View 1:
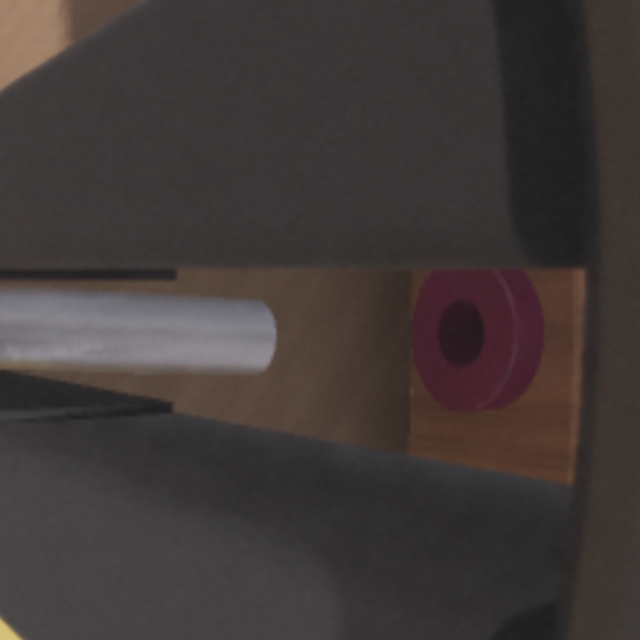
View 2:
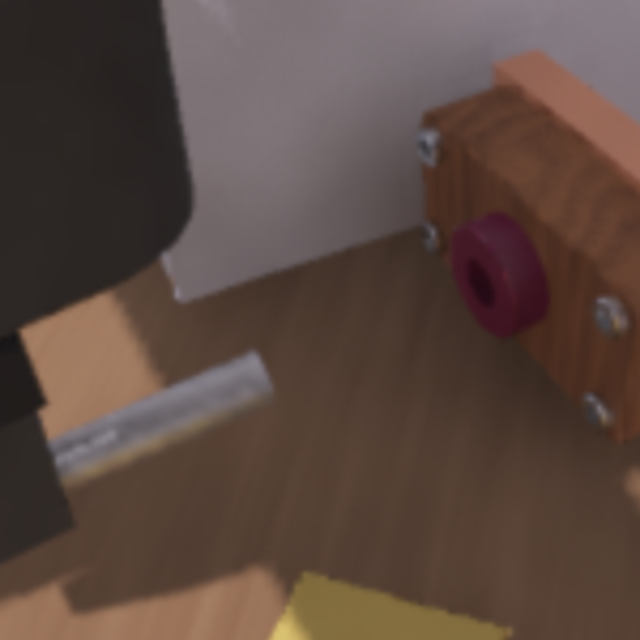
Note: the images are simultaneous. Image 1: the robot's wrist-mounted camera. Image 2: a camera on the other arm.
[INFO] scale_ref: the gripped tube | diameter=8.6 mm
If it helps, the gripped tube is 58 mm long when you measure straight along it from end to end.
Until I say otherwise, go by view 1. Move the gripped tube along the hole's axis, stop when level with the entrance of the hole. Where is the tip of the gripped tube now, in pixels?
(460, 333)

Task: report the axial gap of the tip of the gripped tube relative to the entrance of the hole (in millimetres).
39.6

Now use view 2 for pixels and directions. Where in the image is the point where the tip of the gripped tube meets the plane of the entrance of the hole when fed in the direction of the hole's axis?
(480, 283)

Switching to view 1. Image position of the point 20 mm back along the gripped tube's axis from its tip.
(113, 331)

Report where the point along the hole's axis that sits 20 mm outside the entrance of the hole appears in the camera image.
(365, 335)

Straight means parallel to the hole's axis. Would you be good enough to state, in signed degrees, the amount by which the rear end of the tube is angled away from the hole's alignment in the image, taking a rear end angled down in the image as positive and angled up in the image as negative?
-2°

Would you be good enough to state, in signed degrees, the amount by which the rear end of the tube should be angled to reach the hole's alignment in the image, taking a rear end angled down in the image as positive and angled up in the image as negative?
+2°

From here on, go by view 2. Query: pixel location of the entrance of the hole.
(480, 283)

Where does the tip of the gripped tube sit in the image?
(263, 377)

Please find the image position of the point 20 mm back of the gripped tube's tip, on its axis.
(144, 428)

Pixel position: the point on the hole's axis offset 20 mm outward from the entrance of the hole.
(374, 328)

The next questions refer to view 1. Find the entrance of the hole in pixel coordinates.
(460, 333)

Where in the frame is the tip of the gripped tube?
(253, 337)

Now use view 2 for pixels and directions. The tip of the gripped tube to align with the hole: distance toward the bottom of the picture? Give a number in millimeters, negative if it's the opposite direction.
0.0
